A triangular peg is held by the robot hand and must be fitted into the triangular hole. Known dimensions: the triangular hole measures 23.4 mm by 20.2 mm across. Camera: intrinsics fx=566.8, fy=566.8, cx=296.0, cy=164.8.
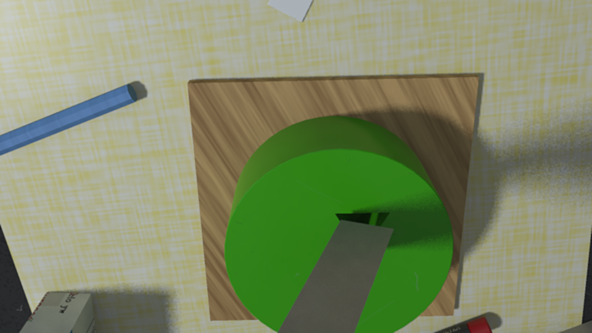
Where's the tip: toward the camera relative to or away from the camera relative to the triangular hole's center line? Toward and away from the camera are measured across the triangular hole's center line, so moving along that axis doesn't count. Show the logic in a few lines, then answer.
Tip at (366, 236), triangular hole at (362, 227)
Gap along the axis ≈ 9.5 mm
Pushed straight in, it lands at (364, 225)
Its miss has a component of 1.5 px toward the camera
Scale that way ≈ 2.06 px/mm
Offset = 1.5 / 2.06 = 0.7 mm
=> Toward
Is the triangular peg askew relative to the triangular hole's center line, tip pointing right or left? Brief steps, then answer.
Tip at (366, 236)
50 mm back along its center line: (333, 310)
If it were straight, that would be at (385, 313)
The difference has a component of 50.3 px left
At about 3.02 px/mm, that's 50.3 / 3.02 = 16.7 mm
Its tail end leans asin(16.7 / 50) = 20° that way, so its tip points right
=> Right
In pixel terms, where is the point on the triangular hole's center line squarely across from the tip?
(364, 238)
